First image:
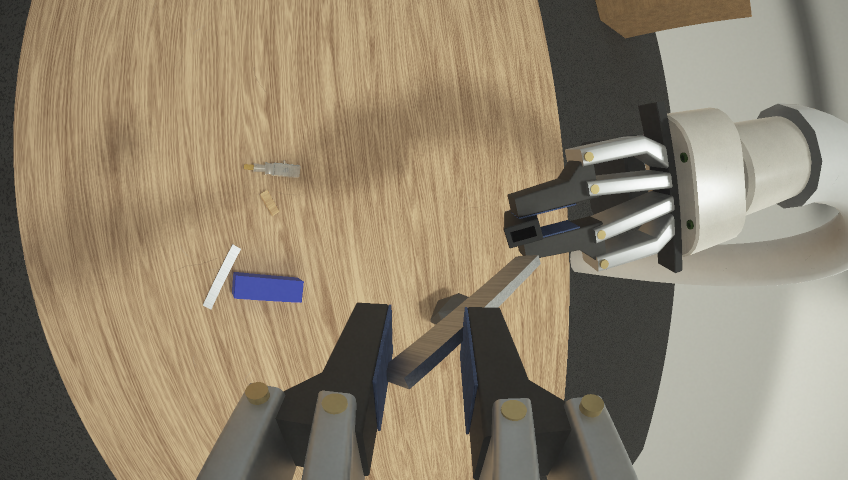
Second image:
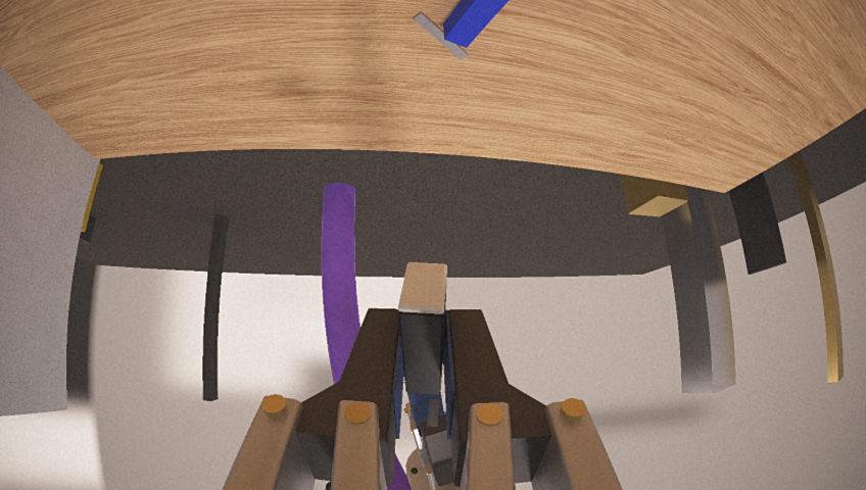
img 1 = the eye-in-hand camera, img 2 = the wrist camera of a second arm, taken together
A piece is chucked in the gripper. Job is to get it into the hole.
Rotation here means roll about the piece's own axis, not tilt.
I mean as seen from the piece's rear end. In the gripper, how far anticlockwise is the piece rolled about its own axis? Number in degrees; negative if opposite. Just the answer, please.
+27.3
